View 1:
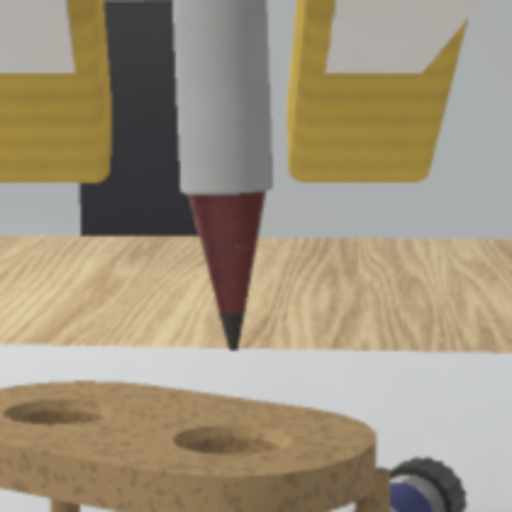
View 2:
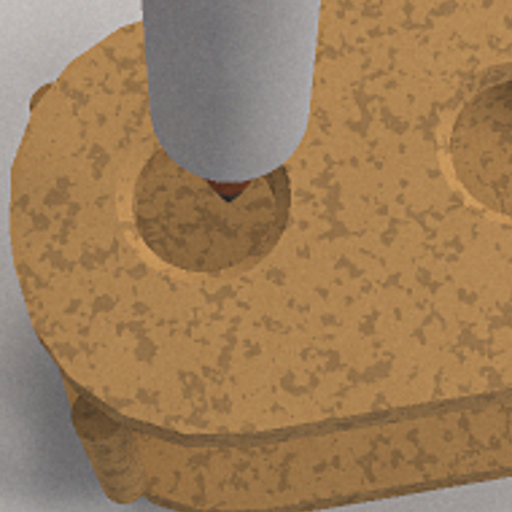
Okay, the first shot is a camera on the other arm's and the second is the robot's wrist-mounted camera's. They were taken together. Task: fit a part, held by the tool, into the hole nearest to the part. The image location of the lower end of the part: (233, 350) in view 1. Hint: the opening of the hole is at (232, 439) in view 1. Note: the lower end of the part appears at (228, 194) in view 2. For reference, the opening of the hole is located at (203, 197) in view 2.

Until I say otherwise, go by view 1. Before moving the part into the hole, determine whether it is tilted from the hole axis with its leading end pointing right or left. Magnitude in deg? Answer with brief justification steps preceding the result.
Leading end at (233, 350)
30 mm back along its center line: (225, 138)
If it were straight, that would be at (233, 138)
The difference has a component of 8.2 px left
At about 7.2 px/mm, that's 8.2 / 7.2 = 1.1 mm
Its back end leans asin(1.1 / 30) = 2° that way, so its leading end points right
Answer: right, 2°
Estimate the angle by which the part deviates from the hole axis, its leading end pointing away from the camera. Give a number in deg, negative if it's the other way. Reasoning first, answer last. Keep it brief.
If it were straight, the part would be seen about 79° from end-on
It's seen about 80° from end-on
Its back end leans 80 - 79 = 1° away from the camera, so its leading end points toward the camera
Answer: -1
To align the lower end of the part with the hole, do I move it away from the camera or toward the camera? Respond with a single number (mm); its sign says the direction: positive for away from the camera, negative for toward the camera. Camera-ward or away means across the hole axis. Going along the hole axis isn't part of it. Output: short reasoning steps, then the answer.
View 1: leading end at (233, 350), hole at (232, 439)
View 2: leading end at (228, 194), hole at (203, 197)
Let g be the gap along the axis, d the offset away from view 1's camera, and s the offset to the right in view 1
s ≈ 0.2 mm
In view 1 it looks 12.6 mm out along the axis: 0.97 g + 0.25 d = 12.6
In view 2 it looks -0.1 mm out along the axis: 0.3 g - 0.79 d - 0.53 s = -0.1
Solving: g = 11.8 mm, d = 4.5 mm
Answer: -4.5
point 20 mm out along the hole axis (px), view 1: (231, 299)
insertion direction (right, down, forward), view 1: [0.01, 0.98, 0.18]
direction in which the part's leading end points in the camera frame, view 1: [0.04, 0.98, 0.17]
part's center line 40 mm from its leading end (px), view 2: (230, 25)
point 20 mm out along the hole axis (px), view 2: (193, 128)
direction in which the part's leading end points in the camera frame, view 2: [0.00, 0.44, 0.90]
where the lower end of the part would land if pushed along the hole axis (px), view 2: (233, 232)
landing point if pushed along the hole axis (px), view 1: (233, 431)
